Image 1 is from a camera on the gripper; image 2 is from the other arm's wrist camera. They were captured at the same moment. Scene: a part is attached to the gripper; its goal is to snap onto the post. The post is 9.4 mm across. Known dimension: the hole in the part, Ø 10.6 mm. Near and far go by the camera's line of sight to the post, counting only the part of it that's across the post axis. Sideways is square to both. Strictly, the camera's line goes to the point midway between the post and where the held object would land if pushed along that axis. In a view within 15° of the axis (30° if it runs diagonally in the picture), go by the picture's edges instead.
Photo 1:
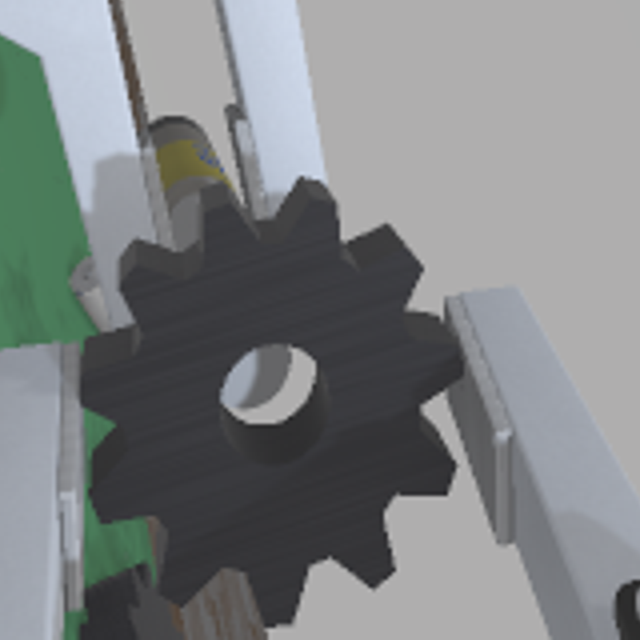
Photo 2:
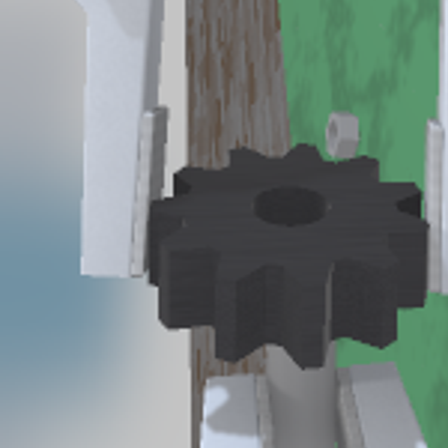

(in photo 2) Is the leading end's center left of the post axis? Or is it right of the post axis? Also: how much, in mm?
2 mm left
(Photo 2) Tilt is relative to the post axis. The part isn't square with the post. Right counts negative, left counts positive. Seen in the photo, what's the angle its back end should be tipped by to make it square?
2.1°
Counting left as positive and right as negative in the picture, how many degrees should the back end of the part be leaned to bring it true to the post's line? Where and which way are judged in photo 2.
2.1°
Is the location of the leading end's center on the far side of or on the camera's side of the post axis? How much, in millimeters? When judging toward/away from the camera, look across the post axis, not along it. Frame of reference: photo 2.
1 mm to the far side
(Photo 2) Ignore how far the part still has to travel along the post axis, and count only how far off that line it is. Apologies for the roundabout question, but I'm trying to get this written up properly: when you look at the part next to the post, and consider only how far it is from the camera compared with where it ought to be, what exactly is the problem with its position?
It's too far from the camera
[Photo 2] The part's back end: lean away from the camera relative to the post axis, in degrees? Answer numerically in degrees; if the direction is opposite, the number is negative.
+0.4
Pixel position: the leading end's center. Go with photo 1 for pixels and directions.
(264, 368)
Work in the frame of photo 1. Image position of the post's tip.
(246, 359)
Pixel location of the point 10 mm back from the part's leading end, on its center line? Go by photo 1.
(274, 403)
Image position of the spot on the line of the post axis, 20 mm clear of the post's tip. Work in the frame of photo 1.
(272, 428)
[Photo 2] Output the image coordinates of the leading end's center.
(288, 279)
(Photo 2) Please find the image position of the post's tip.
(300, 293)
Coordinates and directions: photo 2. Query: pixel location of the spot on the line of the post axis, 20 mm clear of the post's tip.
(298, 153)
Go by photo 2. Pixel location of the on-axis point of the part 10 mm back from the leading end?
(290, 209)
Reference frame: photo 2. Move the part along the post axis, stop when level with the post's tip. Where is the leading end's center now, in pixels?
(288, 291)
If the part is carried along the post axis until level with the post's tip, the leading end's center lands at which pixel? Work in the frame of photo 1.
(262, 362)
